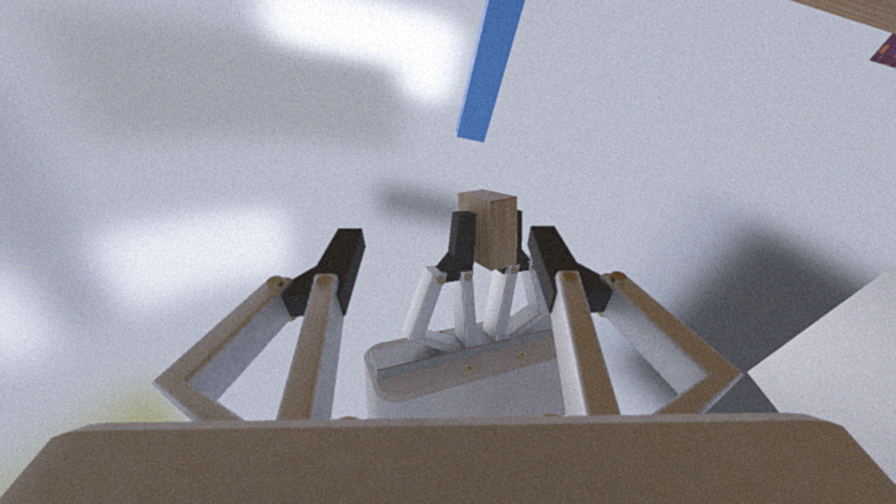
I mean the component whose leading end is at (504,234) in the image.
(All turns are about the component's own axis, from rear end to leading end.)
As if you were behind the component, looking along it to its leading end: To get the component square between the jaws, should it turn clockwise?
No
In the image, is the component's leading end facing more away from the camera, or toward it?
Toward
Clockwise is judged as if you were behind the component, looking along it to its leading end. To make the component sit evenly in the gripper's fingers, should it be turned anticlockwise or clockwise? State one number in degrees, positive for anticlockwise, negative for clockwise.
5
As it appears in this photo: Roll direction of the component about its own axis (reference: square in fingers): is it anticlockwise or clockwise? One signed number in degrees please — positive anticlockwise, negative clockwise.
5
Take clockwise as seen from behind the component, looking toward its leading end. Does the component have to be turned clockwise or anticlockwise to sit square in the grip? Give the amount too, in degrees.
Anticlockwise, 5°
